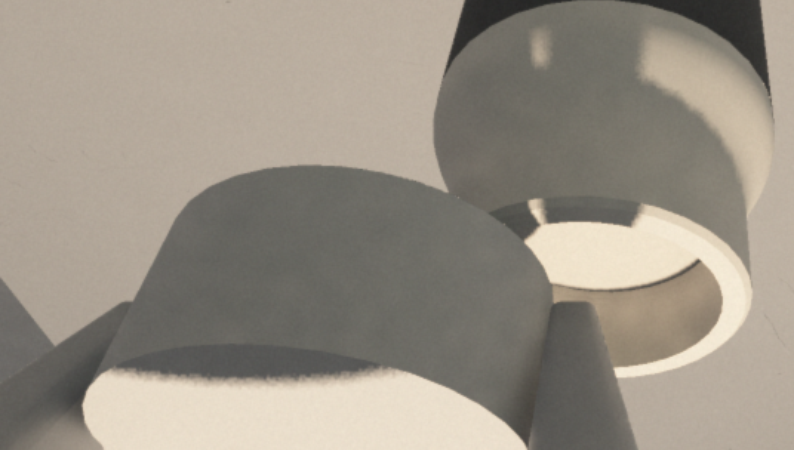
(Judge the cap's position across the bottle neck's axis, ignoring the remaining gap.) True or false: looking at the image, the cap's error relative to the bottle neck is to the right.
False
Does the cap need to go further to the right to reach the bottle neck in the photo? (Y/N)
Y
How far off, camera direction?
3.2 mm too close to the camera.
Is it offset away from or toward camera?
Toward
